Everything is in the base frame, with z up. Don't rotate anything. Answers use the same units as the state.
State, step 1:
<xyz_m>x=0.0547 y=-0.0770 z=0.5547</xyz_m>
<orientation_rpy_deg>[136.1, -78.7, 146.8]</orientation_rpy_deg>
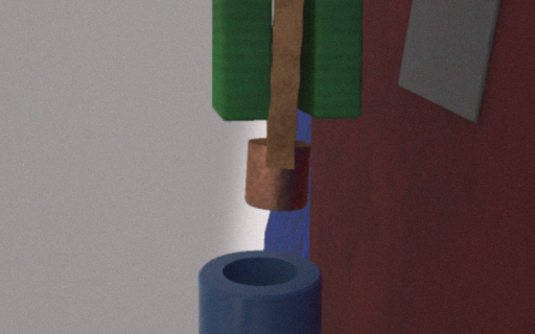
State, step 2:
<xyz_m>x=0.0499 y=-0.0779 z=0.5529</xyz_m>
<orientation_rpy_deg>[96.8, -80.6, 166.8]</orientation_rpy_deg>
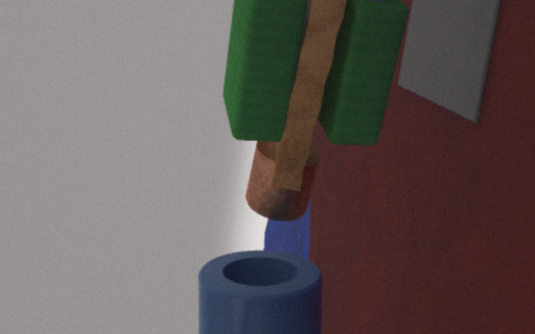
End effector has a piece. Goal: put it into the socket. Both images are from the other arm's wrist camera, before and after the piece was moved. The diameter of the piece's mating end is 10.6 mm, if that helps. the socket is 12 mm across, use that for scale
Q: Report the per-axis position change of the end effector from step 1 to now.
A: x=-0.0048 y=-0.0009 z=-0.0018
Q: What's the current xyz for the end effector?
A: x=0.0499 y=-0.0779 z=0.5529
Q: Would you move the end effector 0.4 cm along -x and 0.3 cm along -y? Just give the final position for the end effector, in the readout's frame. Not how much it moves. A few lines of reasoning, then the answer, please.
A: Now at x=0.0499 y=-0.0779 z=0.5529
Move by x=-0.0040 y=-0.0030 z=0.0000
x: 0.0499 - 0.0040 = 0.0459
y: -0.0779 - 0.0030 = -0.0809
z: 0.5529 + 0.0000 = 0.5529
Answer: x=0.0459 y=-0.0809 z=0.5529
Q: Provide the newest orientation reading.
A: [96.8, -80.6, 166.8]
